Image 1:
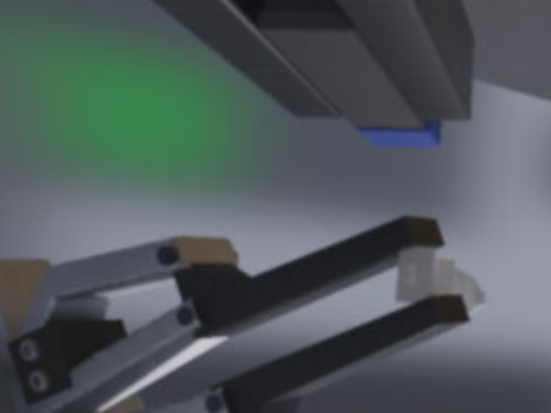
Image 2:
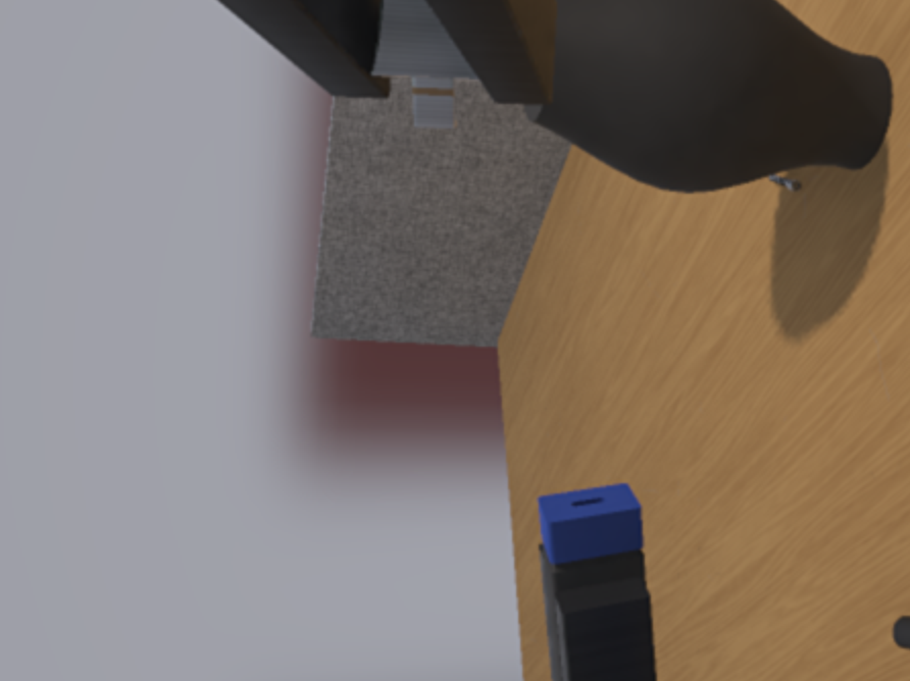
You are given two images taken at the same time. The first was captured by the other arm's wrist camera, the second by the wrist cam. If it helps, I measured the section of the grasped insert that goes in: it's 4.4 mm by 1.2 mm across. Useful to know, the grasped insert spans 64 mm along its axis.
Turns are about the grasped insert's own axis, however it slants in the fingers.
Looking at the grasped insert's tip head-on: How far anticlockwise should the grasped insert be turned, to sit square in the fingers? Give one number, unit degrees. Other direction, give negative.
23
